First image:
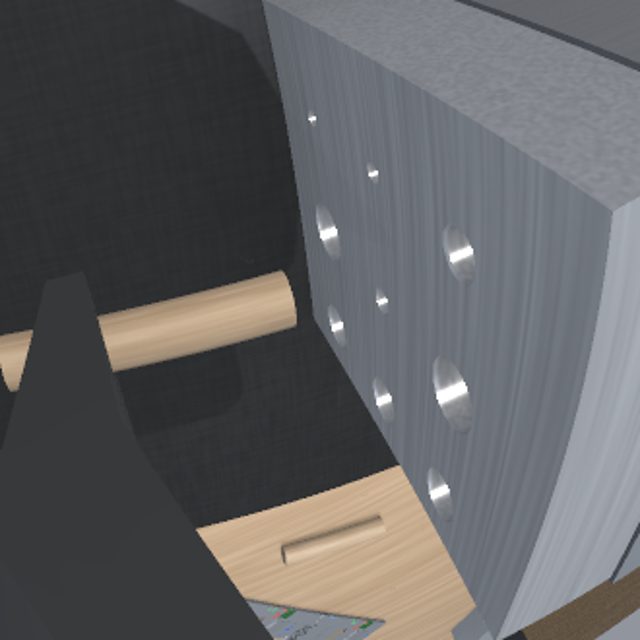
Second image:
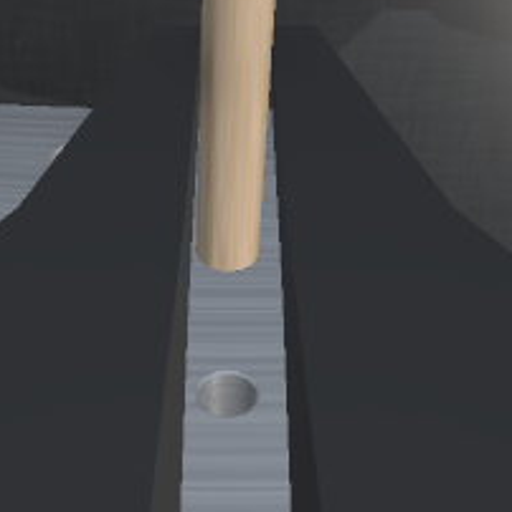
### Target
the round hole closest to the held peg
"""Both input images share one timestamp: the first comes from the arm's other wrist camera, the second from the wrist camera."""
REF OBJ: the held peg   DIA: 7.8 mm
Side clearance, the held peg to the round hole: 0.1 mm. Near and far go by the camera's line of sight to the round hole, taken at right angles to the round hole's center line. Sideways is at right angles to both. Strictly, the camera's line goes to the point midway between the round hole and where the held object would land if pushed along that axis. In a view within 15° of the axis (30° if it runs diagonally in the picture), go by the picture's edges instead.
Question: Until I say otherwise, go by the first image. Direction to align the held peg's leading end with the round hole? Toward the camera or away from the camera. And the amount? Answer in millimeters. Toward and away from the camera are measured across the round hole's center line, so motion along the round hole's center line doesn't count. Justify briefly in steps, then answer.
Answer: The first image: leading end at [287, 298], round hole at [458, 254]
The second image: leading end at [227, 251], round hole at [227, 393]
Let g be the gap along the axis, d the offset away from the first image's camera, and s the offset downward in the first image
s ≈ -2.8 mm
In the first image it looks 22.9 mm out along the axis: 0.91 g + 0.42 d + 0.01 s = 22.9
In the second image it looks 0.1 mm across the axis (right is positive): -0.63 d - 0.77 s = 0.1
Solving: g = 23.7 mm, d = 3.3 mm
Answer: Toward, 3.3 mm
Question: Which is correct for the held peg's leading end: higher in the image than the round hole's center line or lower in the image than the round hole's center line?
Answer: Higher
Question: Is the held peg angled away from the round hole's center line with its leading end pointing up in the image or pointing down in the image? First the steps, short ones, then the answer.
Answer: Leading end at [287, 298]
30 mm back along its center line: [64, 352]
If it were straight, that would be at [67, 363]
The difference has a component of 11.3 px up in the image
At about 7.46 px/mm, that's 11.3 / 7.46 = 1.5 mm
Its tail end leans asin(1.5 / 30) = 3° that way, so its leading end points down in the image
Answer: Down
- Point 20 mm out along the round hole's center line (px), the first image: [325, 307]
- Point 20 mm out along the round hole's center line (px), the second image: [226, 295]
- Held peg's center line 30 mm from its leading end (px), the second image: [236, 42]
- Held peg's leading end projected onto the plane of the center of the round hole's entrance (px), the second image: [227, 370]
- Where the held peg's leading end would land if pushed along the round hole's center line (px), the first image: [443, 239]
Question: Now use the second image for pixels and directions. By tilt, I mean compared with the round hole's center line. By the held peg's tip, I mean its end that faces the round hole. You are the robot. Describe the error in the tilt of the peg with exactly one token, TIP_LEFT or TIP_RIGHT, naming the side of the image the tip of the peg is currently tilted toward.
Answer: TIP_LEFT
